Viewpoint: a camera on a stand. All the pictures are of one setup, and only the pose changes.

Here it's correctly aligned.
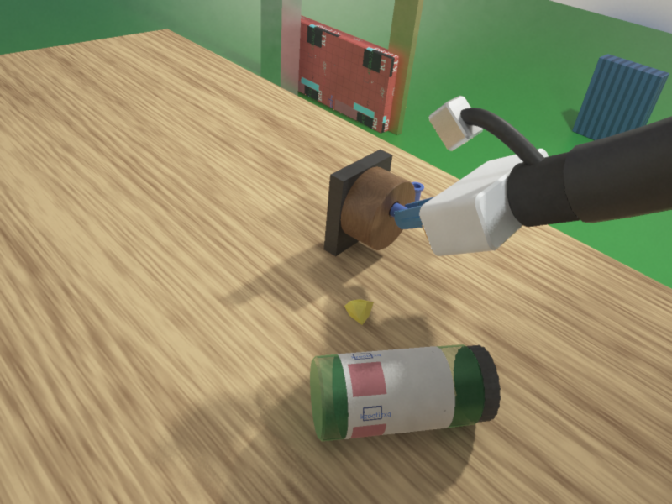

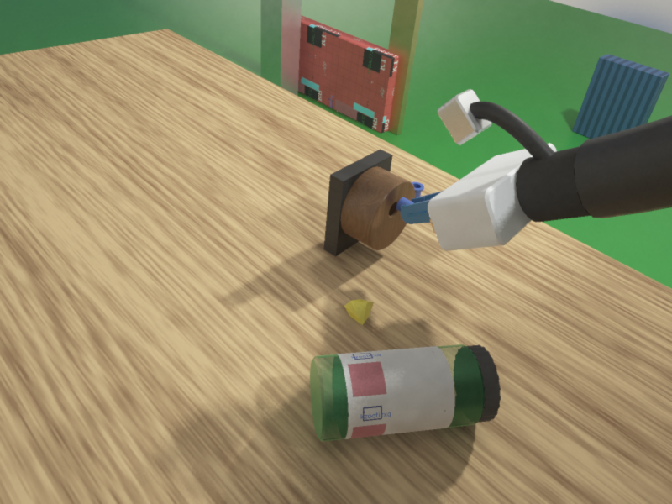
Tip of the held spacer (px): (400, 203)
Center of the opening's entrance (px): (394, 209)
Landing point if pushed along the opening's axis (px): (397, 201)

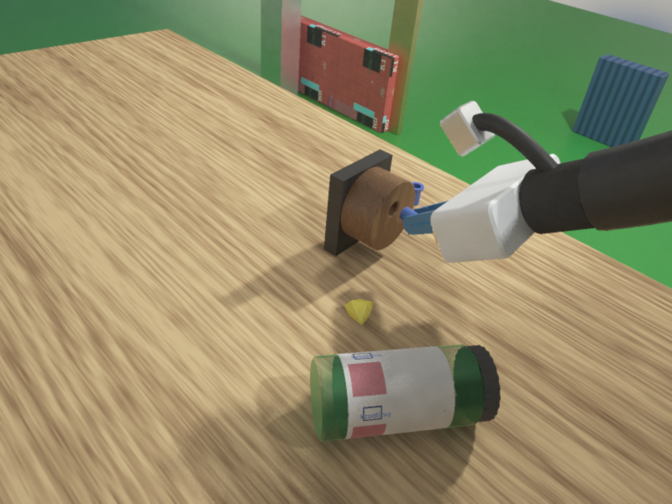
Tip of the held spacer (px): (404, 213)
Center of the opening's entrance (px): (394, 209)
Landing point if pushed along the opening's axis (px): (395, 208)

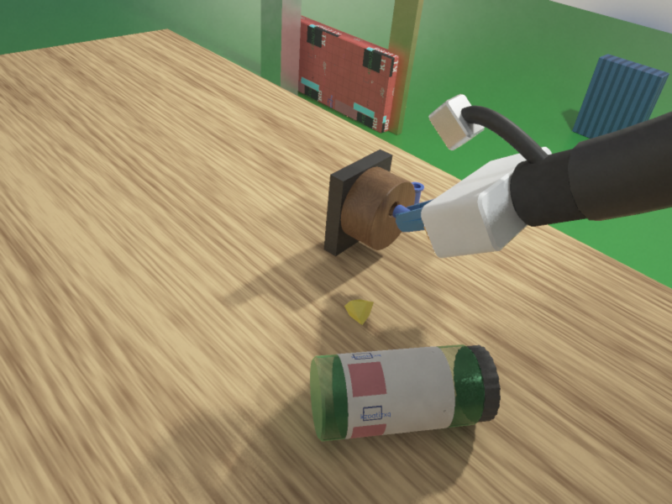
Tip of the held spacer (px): (397, 211)
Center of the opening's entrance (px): (394, 209)
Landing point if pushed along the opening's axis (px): (391, 208)

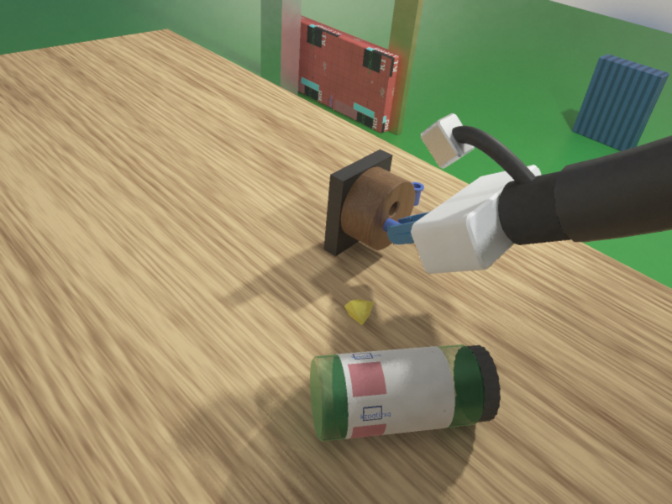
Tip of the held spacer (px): (386, 224)
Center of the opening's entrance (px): (394, 209)
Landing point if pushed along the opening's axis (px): (385, 223)

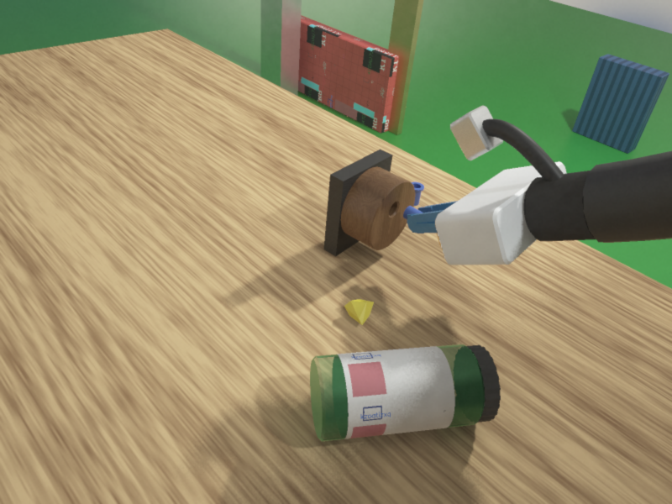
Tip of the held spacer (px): (407, 212)
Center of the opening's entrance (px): (394, 209)
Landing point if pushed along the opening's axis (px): (398, 207)

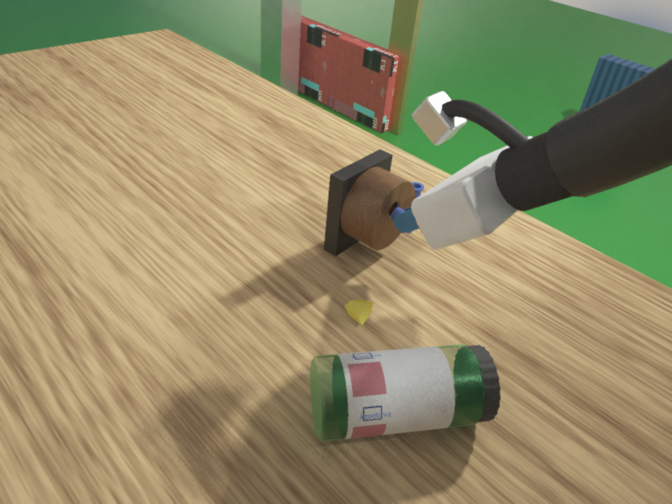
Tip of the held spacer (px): (394, 212)
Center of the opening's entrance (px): (394, 209)
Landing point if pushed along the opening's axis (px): (393, 211)

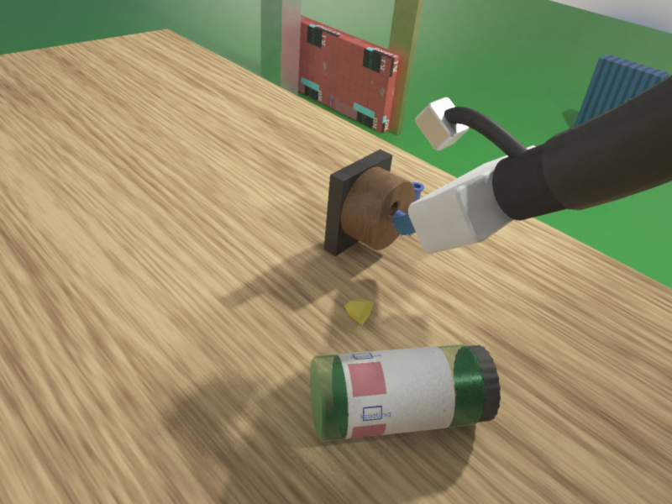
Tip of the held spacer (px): (395, 215)
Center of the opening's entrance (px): (394, 209)
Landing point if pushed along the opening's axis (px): (393, 214)
